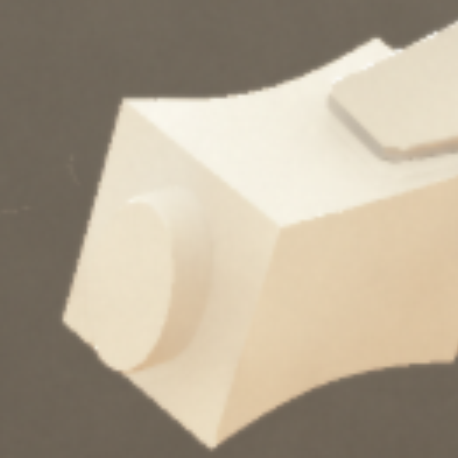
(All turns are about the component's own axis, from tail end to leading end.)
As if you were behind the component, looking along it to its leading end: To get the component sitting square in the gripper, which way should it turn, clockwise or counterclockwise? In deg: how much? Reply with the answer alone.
counterclockwise, 5°
